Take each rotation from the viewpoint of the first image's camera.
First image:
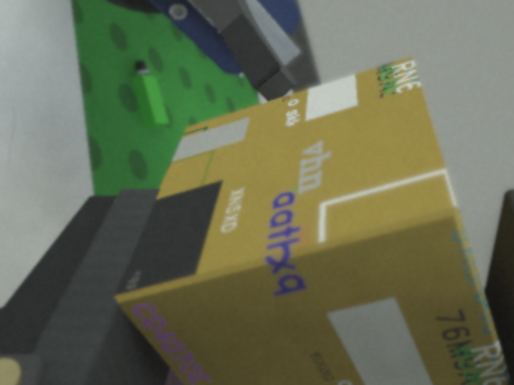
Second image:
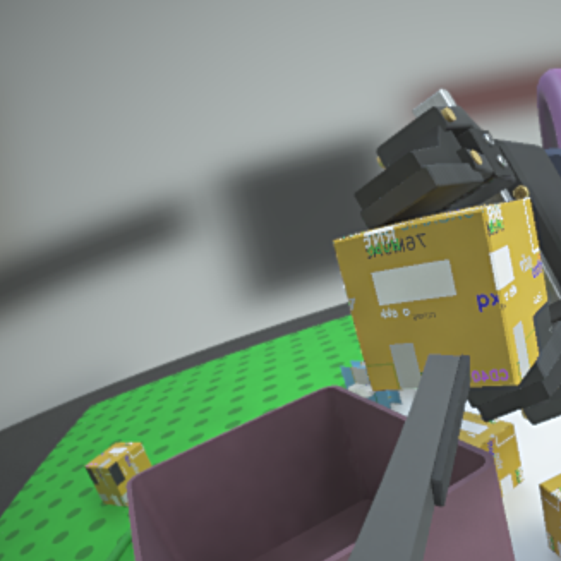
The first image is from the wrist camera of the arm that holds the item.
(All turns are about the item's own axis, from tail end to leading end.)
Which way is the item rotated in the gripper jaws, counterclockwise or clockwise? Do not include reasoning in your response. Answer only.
Counterclockwise
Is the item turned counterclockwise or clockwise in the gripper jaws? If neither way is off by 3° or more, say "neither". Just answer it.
Counterclockwise
